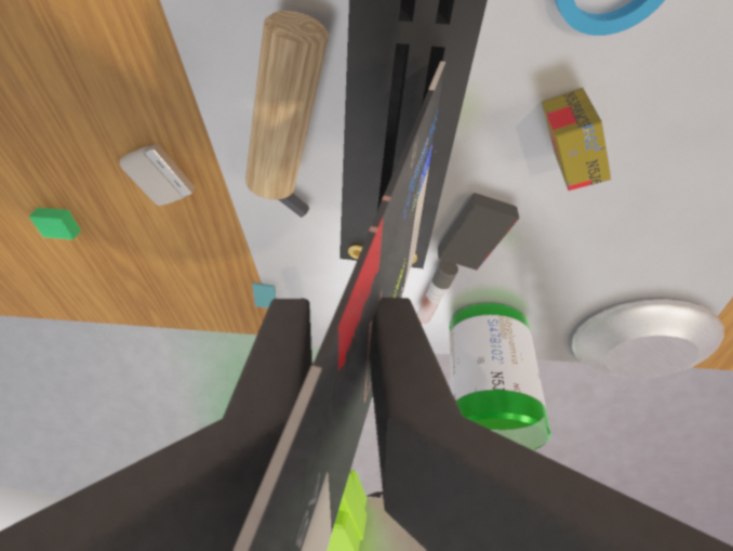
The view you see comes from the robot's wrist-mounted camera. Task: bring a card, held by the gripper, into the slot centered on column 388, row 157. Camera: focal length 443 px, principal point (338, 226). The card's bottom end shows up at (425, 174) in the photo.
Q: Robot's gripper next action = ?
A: Tilt the card's tail end 11° right, pivoting on its tip. Shift the card 9 mm left and 1 mm closer to the camera. Then push it straight in.
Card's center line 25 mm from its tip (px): (402, 244)
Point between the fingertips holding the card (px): (341, 339)
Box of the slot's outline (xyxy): [374, 43, 409, 238]
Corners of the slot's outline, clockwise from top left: (395, 43), (409, 44), (383, 238), (374, 237)
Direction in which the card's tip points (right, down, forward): [0.32, -0.64, 0.70]
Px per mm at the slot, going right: 4.1
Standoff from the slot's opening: 5 mm
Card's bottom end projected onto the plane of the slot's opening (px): (425, 161)
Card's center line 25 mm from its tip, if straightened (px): (425, 250)
